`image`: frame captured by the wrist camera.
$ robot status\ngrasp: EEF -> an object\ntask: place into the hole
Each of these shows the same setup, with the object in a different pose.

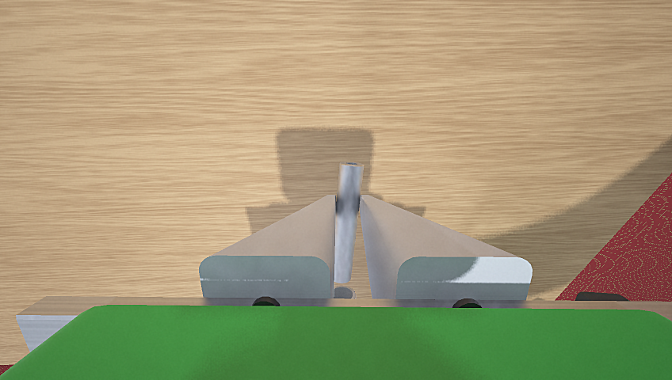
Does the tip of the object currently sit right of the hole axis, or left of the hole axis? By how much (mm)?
Left, 0.8 mm
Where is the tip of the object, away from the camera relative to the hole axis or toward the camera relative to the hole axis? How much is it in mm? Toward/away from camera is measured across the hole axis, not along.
Away, 2.2 mm

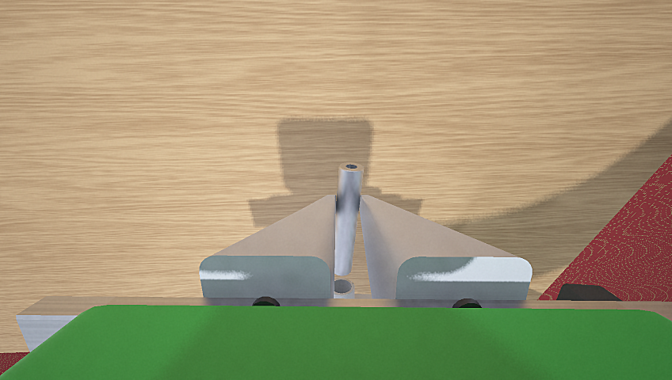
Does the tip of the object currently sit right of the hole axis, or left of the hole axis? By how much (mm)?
Left, 0.1 mm
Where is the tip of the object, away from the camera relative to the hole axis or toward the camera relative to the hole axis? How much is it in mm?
0.0 mm
